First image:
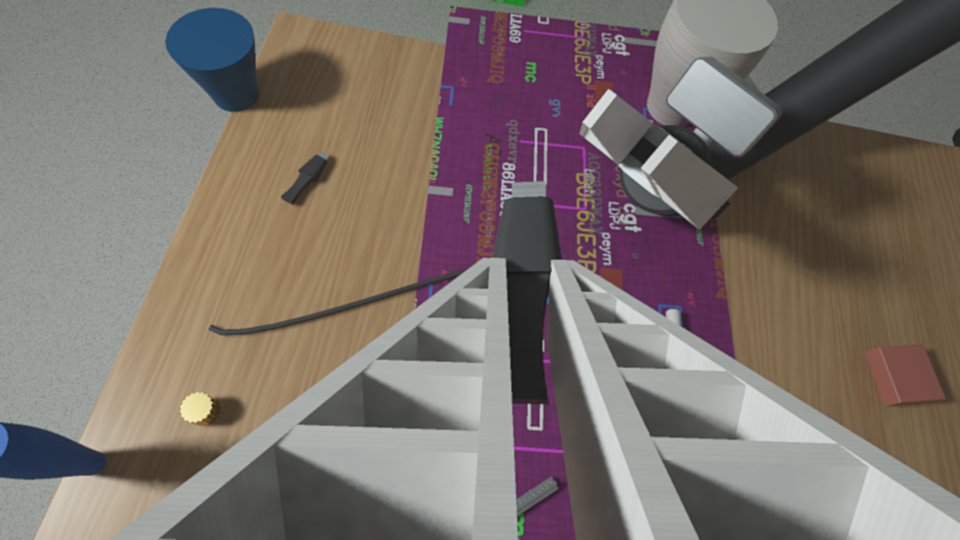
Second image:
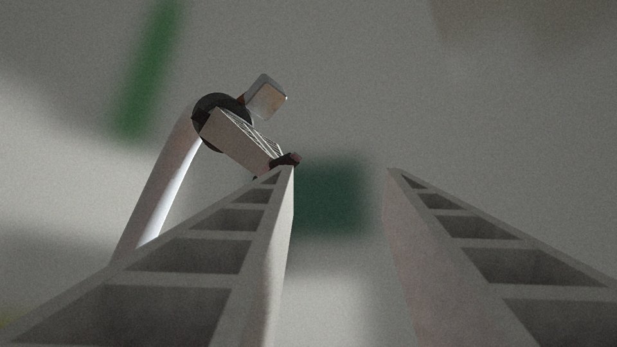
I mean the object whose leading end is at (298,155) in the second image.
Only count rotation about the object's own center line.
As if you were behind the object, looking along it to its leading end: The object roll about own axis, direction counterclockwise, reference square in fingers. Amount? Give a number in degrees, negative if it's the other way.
+9
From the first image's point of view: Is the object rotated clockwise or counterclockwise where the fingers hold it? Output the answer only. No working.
counterclockwise
